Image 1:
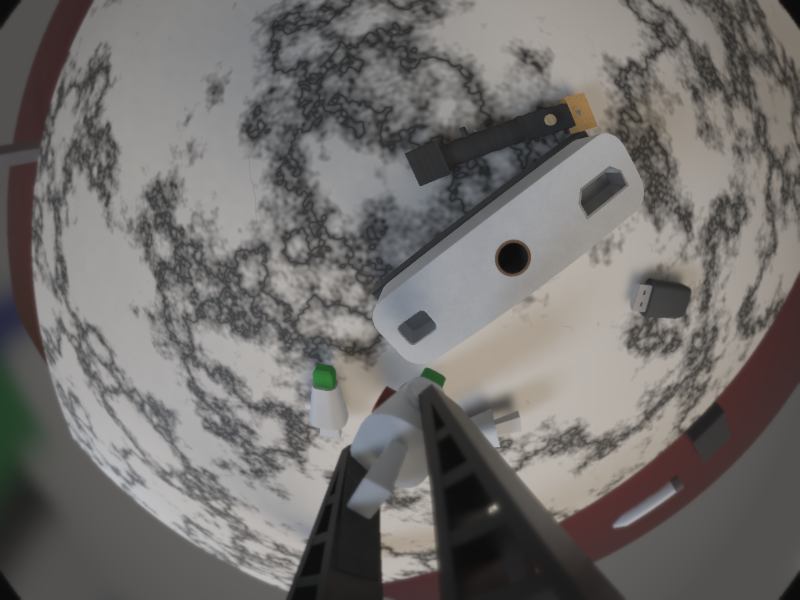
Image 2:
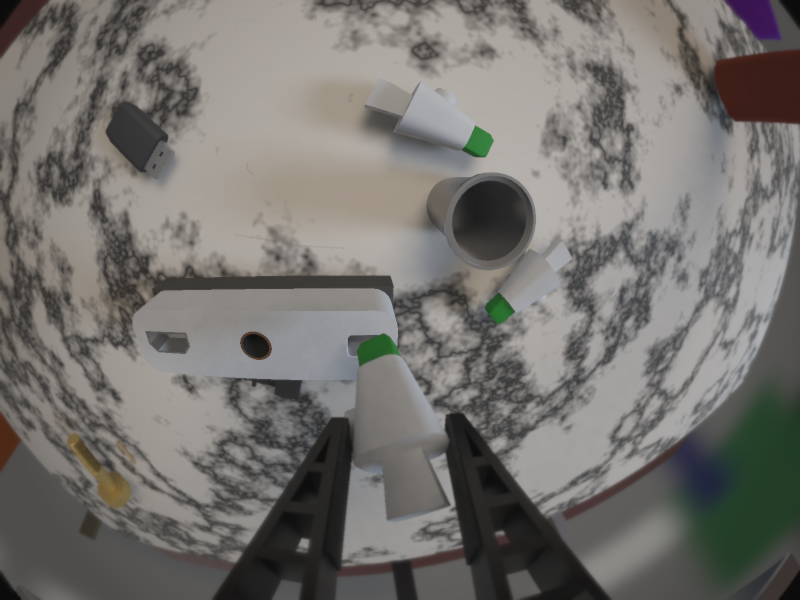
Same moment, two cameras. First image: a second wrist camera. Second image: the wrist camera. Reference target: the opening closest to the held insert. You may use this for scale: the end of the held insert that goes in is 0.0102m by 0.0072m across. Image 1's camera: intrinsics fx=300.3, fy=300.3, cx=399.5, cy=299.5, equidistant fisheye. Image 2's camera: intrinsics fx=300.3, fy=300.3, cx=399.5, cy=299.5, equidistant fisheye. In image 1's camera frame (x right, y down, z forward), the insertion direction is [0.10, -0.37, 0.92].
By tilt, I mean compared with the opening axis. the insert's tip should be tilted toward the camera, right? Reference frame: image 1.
yes
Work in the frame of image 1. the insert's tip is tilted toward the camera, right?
no
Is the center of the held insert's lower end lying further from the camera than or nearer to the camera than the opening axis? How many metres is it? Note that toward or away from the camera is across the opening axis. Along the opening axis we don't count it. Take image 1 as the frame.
0.0103 m further
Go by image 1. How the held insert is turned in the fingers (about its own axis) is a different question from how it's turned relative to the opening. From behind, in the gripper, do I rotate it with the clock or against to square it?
with
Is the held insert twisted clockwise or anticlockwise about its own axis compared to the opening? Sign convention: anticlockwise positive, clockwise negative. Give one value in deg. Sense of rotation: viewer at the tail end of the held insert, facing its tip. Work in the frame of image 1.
28.0
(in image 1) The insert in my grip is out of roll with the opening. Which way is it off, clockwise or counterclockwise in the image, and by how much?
Counterclockwise, by 28.0°.
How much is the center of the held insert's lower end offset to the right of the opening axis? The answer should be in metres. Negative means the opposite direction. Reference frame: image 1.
0.0052
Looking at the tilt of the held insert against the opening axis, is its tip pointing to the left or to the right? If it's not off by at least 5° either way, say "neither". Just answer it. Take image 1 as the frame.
right
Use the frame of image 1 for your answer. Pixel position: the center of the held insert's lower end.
x=430, y=380
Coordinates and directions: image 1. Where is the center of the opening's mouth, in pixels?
x=417, y=327
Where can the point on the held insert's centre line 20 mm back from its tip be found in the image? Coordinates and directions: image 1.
x=411, y=418
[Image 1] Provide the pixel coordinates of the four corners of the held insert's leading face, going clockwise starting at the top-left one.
x=428, y=367, x=444, y=375, x=433, y=393, x=418, y=385
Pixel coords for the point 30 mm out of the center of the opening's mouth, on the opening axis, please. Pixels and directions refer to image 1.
x=411, y=382
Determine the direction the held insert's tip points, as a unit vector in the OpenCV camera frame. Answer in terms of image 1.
[0.32, -0.24, 0.91]
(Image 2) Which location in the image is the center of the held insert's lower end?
x=376, y=343
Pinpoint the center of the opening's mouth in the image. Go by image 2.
x=364, y=346
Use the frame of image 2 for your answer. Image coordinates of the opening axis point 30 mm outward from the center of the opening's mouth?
x=369, y=408
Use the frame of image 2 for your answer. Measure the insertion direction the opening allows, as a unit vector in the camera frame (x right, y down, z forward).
[-0.14, -0.42, 0.90]
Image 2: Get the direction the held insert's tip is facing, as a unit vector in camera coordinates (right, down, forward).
[-0.22, -0.62, 0.75]
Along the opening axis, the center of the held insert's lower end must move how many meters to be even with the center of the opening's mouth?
0.0154 m
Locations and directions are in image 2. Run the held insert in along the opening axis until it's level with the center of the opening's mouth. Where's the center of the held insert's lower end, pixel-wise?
x=372, y=317
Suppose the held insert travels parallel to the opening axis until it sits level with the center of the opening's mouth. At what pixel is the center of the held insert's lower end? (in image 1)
x=431, y=354
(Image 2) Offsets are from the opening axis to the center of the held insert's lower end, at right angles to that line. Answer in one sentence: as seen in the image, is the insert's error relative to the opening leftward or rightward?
Its error is rightward.
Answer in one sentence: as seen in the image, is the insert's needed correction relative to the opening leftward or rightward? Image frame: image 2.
Its needed correction is leftward.
